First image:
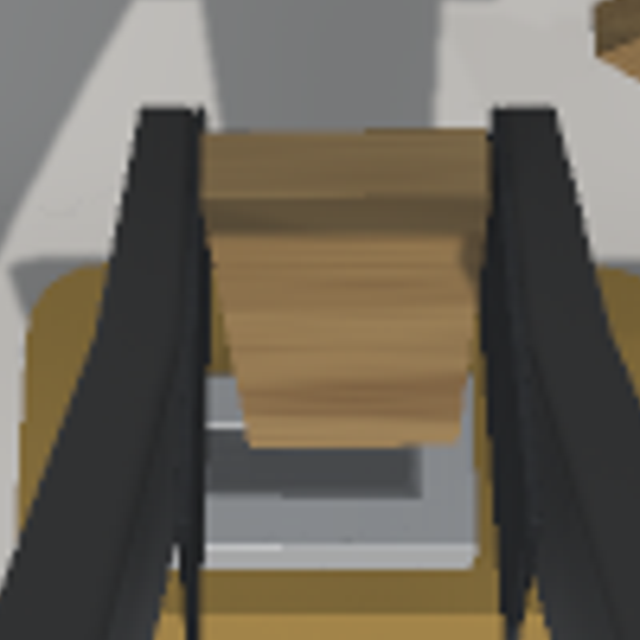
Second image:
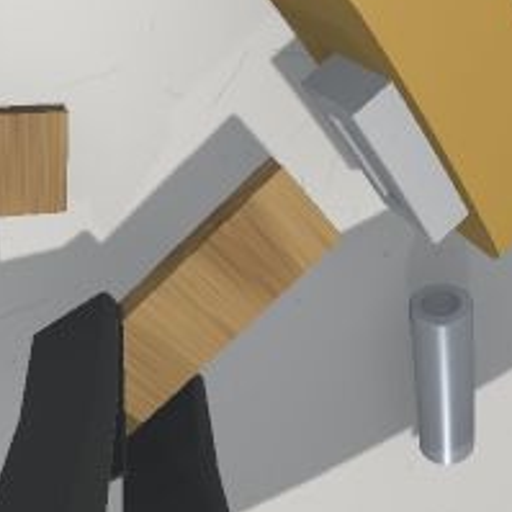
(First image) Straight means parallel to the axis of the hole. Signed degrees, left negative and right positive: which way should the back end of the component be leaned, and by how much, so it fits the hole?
+2°

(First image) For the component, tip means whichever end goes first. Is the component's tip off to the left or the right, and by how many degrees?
The right, 2°

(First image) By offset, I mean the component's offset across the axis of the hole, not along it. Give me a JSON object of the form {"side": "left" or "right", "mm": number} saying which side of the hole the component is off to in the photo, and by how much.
{"side": "right", "mm": 4.2}

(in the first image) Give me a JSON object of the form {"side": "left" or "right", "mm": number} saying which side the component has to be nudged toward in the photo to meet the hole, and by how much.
{"side": "left", "mm": 4.2}
